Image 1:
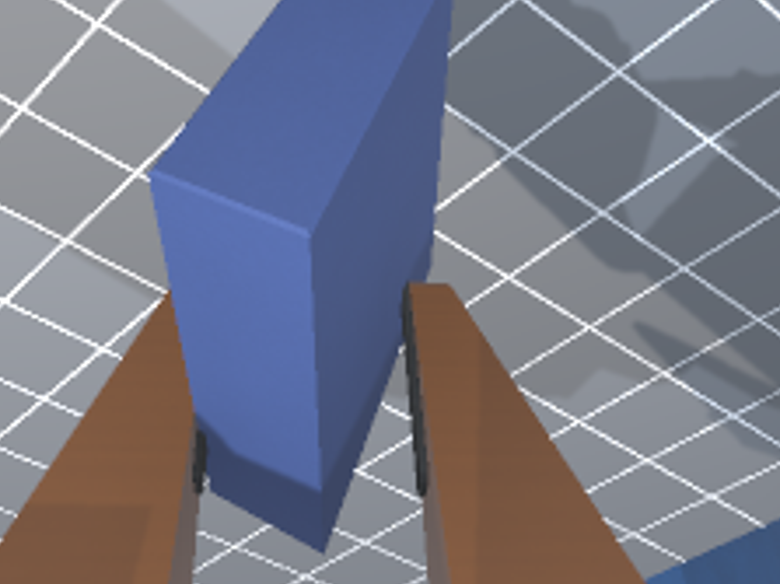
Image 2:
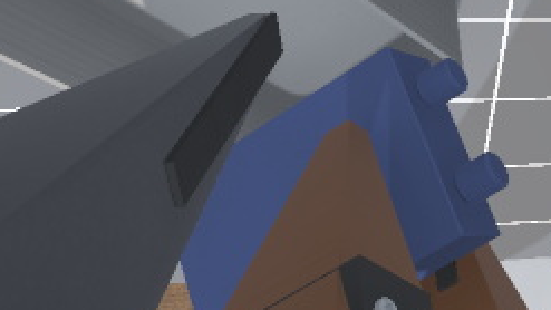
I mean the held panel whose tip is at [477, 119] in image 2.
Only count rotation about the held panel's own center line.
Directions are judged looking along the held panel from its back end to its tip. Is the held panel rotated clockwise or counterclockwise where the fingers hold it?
Clockwise

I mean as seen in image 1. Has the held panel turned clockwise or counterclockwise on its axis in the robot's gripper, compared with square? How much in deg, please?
Clockwise, 25°

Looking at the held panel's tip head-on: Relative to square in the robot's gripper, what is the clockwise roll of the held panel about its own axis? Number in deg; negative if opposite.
-25

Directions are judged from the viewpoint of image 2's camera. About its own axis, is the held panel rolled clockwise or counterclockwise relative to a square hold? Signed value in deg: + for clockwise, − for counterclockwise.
-25
